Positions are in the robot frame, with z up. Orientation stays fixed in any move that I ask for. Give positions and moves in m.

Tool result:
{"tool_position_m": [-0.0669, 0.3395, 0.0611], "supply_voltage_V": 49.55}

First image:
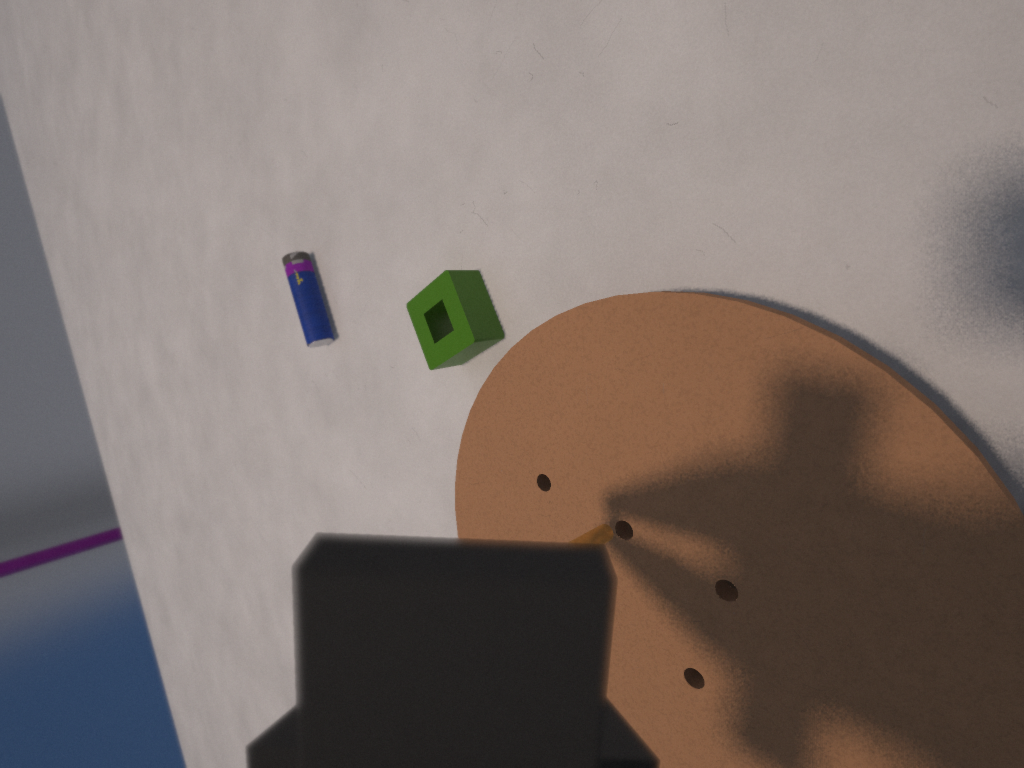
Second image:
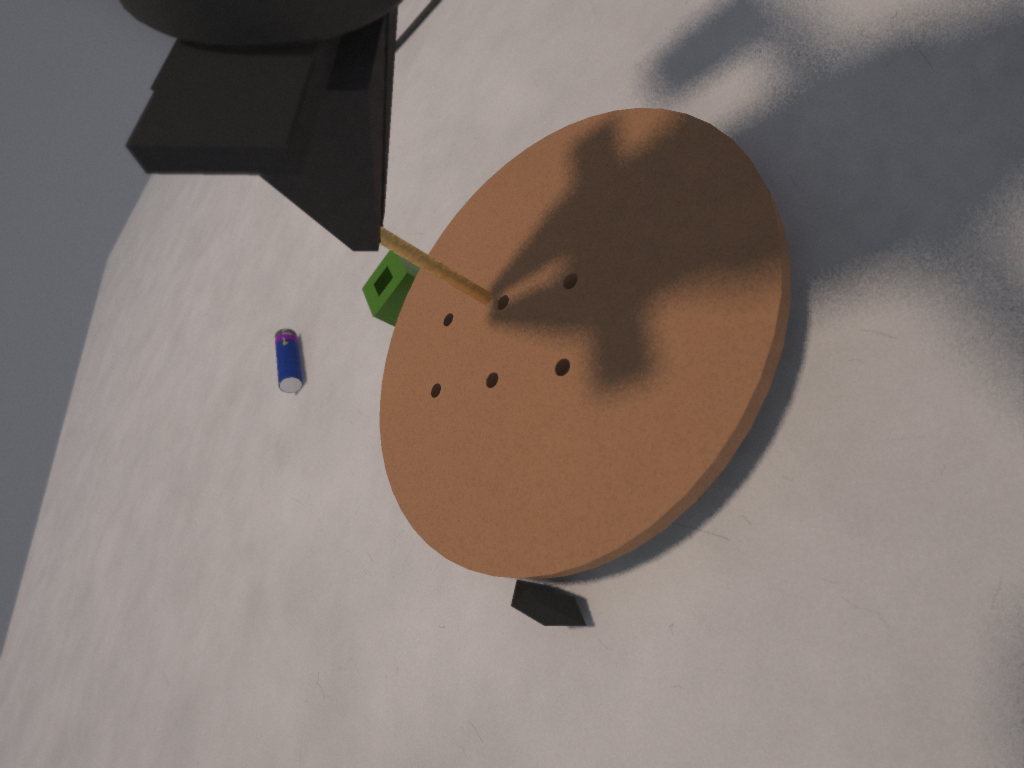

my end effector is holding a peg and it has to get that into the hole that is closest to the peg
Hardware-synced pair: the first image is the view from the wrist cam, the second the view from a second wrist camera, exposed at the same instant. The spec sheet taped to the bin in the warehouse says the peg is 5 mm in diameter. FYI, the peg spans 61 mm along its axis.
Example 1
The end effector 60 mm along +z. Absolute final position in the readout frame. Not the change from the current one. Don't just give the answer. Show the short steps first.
Now at [-0.0669, 0.3395, 0.0611]
Move by [0.0000, 0.0000, 0.0600]
x: -0.0669 + 0.0000 = -0.0669
y: 0.3395 + 0.0000 = 0.3395
z: 0.0611 + 0.0600 = 0.1211
Final answer: [-0.0669, 0.3395, 0.1211]

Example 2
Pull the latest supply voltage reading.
49.55 V
